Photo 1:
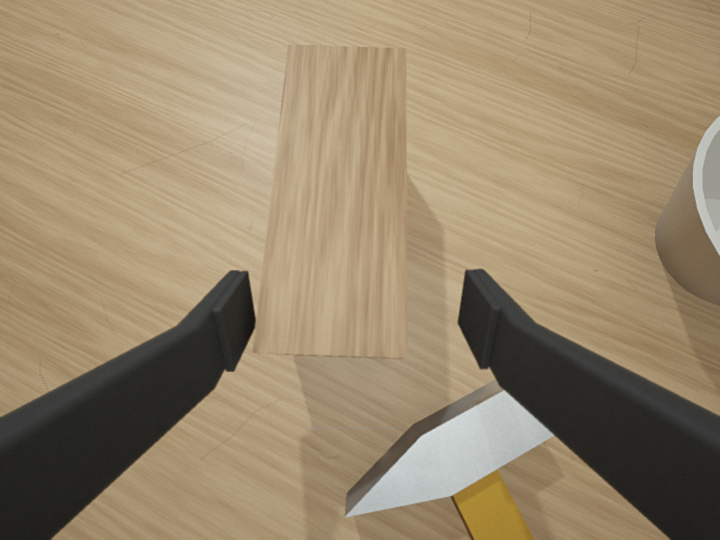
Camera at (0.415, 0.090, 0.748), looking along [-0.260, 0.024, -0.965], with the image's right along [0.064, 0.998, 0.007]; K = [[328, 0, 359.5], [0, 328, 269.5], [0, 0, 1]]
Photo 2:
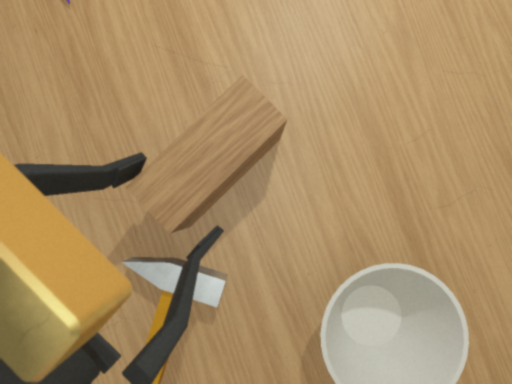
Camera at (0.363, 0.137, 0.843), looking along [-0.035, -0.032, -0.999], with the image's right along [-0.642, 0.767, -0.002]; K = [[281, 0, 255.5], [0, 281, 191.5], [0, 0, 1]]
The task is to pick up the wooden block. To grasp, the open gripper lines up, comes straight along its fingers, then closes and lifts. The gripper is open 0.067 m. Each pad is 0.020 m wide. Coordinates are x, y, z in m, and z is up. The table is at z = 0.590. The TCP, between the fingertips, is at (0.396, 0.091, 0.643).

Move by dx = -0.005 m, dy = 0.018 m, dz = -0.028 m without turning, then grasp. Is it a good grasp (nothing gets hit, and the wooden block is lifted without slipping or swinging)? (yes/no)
no
